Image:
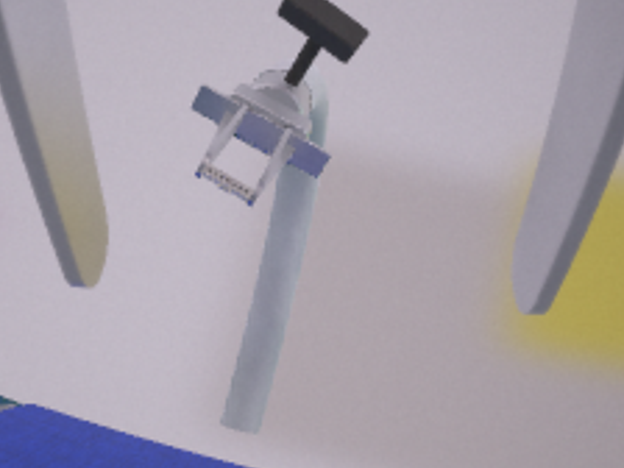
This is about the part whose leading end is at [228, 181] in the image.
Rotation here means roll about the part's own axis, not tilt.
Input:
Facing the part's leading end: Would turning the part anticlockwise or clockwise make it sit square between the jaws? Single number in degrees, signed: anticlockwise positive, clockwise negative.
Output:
1.2

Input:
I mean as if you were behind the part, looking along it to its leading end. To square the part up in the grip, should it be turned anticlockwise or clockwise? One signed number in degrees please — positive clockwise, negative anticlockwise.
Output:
1.2
